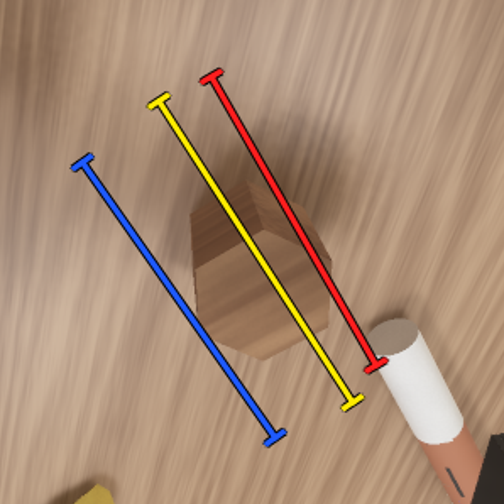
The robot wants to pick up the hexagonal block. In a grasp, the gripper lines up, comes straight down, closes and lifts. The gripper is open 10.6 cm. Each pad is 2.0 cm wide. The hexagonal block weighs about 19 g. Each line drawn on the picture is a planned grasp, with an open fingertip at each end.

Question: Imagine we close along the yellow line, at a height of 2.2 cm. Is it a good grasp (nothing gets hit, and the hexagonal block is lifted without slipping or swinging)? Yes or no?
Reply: Yes
